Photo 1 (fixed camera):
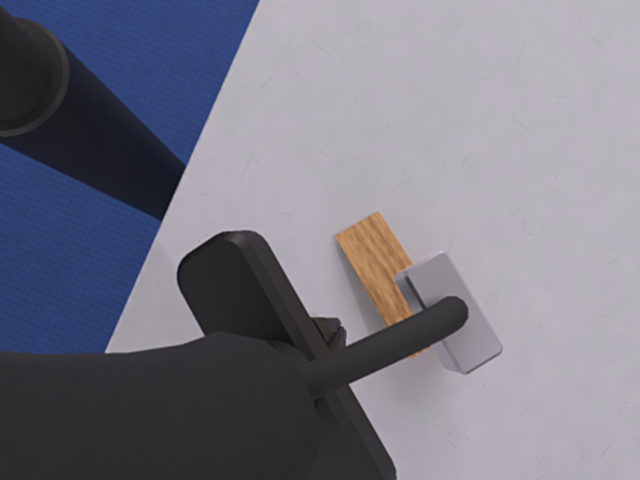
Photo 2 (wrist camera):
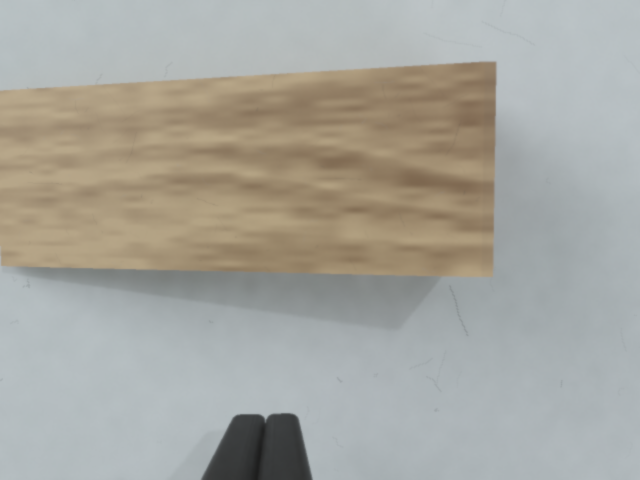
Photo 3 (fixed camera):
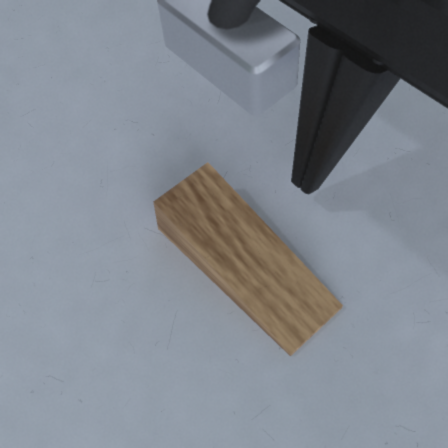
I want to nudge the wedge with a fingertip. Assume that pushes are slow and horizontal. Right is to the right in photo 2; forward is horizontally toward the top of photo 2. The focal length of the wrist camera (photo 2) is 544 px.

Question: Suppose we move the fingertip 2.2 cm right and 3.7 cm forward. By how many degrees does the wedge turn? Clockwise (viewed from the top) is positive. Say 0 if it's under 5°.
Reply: -11
